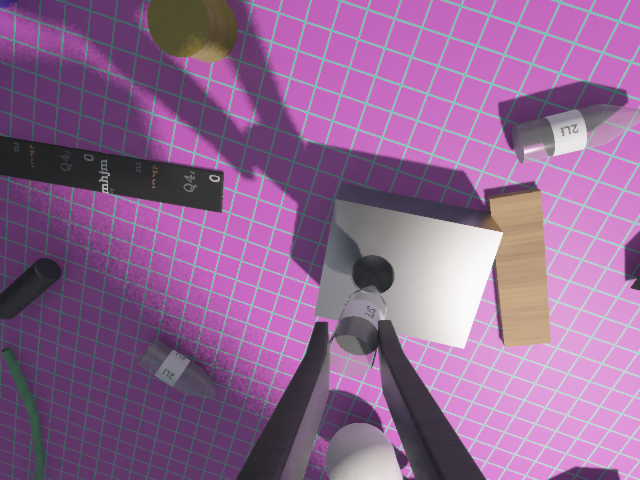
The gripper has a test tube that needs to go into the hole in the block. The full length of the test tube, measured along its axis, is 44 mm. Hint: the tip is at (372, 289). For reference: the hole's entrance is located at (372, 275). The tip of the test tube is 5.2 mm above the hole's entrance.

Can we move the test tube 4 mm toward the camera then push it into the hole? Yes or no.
No. Swing the test tube's rear end 7.4° right, pivoting on its tip. Then make that move, and guide it straight in.
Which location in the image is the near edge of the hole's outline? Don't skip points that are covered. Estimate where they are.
(373, 256)
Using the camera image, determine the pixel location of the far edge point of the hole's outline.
(371, 293)
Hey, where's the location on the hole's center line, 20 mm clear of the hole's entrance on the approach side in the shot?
(370, 299)
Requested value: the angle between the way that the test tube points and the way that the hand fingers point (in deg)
12.7
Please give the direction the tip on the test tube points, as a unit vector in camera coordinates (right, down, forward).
[0.26, -0.35, 0.90]
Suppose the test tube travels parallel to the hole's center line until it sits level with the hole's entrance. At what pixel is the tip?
(372, 283)
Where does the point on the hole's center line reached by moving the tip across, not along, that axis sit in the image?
(371, 281)
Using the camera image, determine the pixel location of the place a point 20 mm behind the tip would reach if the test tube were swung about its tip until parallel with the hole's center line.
(370, 315)
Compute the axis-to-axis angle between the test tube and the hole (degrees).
7.5
